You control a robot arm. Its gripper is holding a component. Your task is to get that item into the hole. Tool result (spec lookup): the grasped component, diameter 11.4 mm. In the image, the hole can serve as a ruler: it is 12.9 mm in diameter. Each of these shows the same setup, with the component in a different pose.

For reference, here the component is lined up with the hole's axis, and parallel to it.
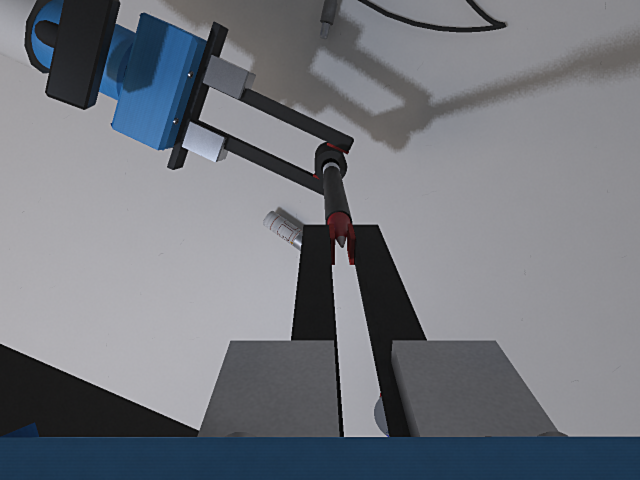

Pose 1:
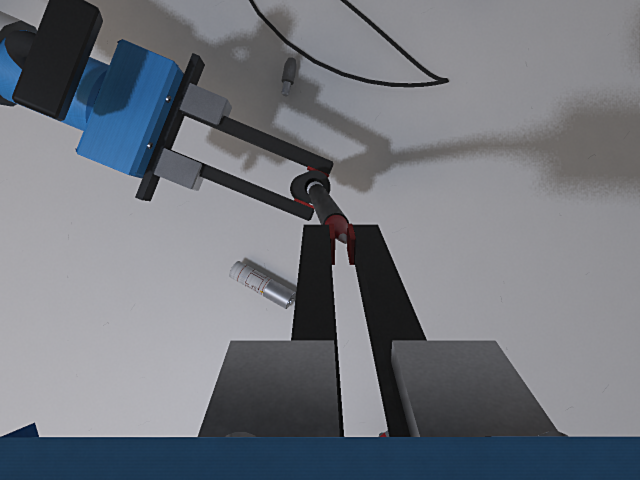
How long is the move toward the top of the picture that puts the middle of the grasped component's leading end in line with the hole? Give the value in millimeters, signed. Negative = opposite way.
2
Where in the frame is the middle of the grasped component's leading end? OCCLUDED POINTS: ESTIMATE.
(315, 189)
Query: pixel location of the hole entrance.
(314, 187)
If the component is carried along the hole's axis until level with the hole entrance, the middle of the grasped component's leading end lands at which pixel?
(314, 189)

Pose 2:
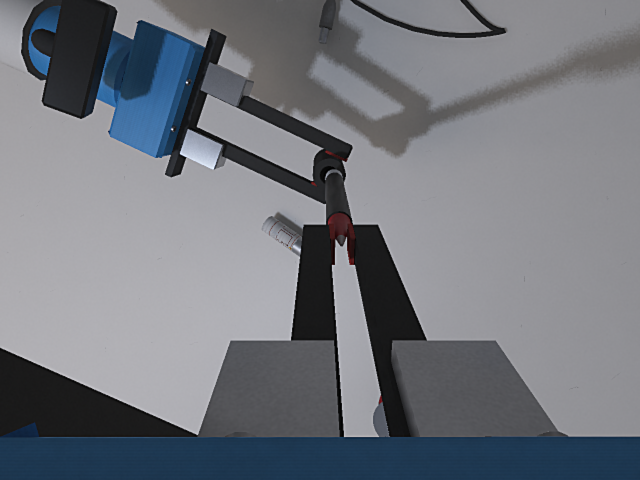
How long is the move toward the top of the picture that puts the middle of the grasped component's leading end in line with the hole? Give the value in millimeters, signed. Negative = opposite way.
0
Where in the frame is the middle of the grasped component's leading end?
(333, 177)
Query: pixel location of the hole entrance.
(329, 175)
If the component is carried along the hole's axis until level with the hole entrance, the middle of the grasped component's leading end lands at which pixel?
(333, 174)

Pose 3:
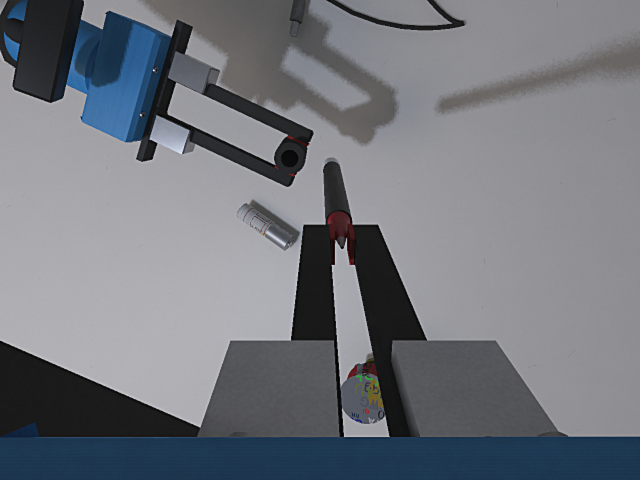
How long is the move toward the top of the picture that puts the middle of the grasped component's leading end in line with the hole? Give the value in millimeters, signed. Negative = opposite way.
0
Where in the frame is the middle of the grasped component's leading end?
(331, 165)
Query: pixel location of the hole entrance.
(289, 158)
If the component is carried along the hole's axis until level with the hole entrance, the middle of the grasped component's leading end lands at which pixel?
(330, 158)

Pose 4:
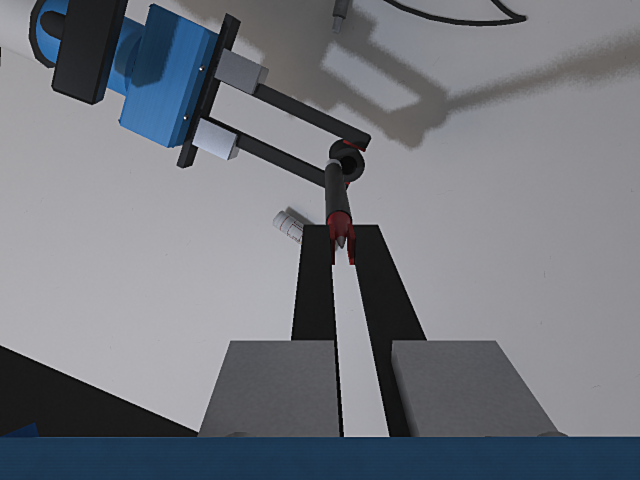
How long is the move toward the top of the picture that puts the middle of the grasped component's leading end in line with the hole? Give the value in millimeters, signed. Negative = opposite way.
1
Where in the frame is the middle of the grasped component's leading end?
(332, 166)
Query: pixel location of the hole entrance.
(347, 165)
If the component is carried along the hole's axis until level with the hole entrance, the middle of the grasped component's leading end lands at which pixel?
(332, 166)
